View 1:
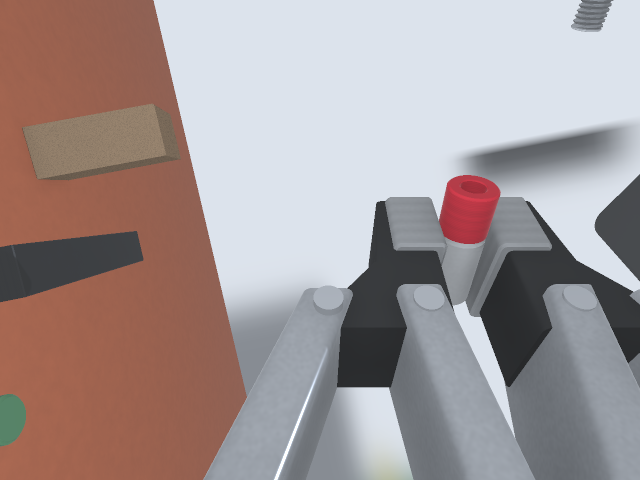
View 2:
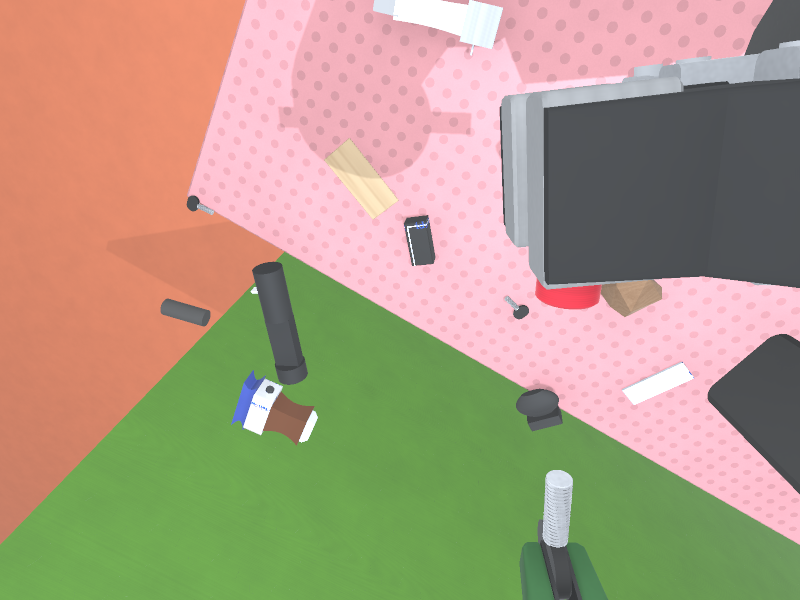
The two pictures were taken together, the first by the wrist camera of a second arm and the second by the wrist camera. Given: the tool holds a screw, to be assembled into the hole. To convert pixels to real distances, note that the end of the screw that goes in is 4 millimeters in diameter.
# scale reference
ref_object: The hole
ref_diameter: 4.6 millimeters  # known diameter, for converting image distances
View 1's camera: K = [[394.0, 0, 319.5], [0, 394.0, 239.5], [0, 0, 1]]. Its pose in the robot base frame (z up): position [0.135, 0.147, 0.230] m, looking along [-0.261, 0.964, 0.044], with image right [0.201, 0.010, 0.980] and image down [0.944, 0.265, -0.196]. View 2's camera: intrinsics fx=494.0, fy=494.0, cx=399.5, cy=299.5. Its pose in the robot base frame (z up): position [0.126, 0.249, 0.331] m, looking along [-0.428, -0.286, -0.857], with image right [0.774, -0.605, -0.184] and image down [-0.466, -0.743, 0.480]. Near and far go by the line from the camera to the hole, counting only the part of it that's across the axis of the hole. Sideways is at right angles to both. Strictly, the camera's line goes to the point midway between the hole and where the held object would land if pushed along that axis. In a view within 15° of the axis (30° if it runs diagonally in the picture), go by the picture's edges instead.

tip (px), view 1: (585, 28)
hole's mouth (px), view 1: (473, 186)
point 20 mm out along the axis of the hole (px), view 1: (506, 67)
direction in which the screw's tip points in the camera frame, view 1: [0.00, 0.75, 0.66]
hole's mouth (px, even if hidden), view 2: (566, 298)
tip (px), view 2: (559, 478)
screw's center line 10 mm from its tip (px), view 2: (555, 528)
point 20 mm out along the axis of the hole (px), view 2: (551, 411)
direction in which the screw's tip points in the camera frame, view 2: [-0.06, -0.93, -0.37]
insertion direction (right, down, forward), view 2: [0.00, -0.93, -0.37]
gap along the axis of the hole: 25 mm
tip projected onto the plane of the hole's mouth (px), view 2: (581, 326)
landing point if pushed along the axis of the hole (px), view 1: (528, 183)
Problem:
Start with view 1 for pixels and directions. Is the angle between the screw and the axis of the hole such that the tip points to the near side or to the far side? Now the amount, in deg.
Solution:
far side, 3°
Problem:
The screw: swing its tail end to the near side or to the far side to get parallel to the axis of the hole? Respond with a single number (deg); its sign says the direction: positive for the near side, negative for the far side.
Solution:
-3
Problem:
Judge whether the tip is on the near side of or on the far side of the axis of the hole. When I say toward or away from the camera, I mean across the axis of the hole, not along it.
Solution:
far side
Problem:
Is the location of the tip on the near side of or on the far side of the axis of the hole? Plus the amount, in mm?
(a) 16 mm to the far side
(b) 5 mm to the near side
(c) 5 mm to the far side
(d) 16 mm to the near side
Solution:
c
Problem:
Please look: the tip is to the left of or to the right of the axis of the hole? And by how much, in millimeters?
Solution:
right, 9 mm
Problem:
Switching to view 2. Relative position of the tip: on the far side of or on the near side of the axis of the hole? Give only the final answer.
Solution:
near side
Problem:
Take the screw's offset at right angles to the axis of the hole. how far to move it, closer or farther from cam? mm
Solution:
farther, 10 mm
